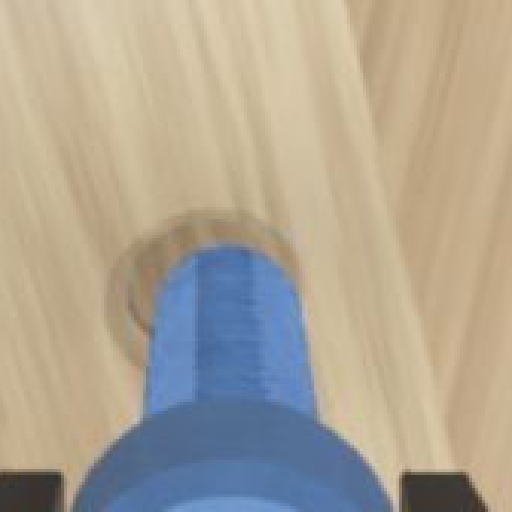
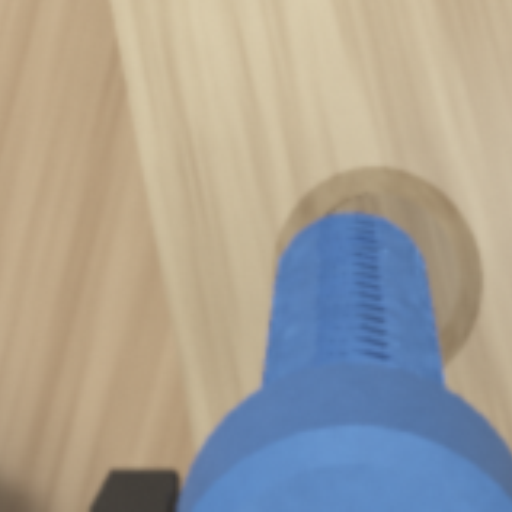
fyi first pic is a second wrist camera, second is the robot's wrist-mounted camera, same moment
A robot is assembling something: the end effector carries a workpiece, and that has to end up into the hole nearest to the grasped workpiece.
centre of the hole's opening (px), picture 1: (205, 298)
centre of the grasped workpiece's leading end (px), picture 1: (228, 315)
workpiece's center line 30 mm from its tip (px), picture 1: (231, 496)
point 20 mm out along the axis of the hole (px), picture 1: (249, 476)
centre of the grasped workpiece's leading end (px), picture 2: (351, 286)
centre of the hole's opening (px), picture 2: (375, 276)
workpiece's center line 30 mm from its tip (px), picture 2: (354, 470)
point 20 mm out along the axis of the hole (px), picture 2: (332, 286)
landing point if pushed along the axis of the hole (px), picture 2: (358, 285)
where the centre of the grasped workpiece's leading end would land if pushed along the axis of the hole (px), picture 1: (221, 290)
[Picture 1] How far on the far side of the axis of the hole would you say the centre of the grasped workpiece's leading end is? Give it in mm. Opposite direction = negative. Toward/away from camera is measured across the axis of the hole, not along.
-0.3
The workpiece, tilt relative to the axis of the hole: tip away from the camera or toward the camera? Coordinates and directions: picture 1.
away
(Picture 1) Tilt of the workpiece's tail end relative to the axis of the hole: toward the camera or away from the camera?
toward
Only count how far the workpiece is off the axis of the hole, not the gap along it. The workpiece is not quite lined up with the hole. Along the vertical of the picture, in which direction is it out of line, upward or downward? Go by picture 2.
Downward
